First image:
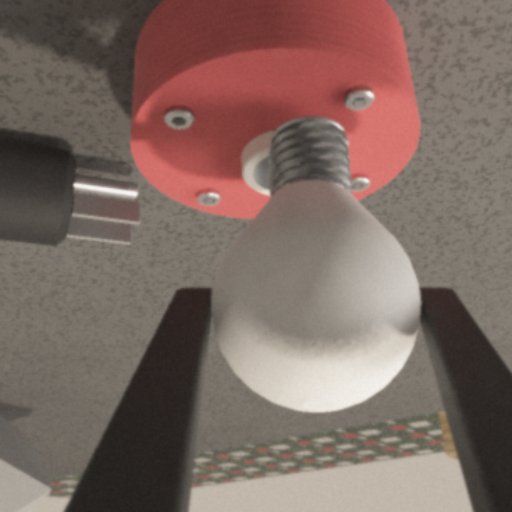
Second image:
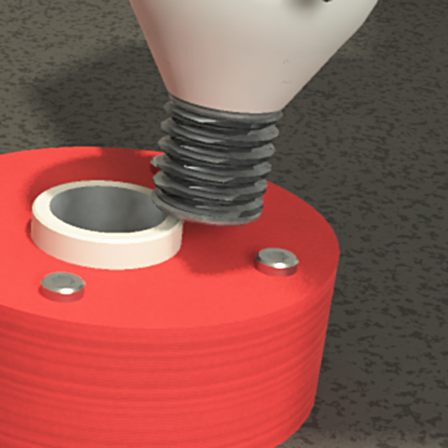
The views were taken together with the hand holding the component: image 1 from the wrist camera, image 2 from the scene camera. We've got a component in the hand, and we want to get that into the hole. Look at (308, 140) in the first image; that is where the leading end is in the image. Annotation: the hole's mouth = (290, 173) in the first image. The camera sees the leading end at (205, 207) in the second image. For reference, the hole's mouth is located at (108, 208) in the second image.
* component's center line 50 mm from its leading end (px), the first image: (317, 363)
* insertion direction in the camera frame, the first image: [-0.05, -0.89, 0.46]
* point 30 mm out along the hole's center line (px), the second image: (124, 8)
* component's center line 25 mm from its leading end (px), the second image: (235, 39)
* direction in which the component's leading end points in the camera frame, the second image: [-0.11, 0.89, 0.43]
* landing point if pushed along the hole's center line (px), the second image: (204, 213)
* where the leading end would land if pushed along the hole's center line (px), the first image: (308, 136)

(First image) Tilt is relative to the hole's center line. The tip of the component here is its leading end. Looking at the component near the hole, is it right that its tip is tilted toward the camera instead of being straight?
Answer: No

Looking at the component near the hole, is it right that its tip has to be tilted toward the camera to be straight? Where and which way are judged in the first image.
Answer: Yes

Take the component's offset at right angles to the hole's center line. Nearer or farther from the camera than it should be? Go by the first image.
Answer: nearer

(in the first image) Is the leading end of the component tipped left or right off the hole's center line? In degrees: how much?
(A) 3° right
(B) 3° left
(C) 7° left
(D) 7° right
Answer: A

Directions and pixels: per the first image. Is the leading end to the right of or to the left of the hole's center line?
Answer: right

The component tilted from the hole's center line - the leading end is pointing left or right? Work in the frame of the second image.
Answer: left
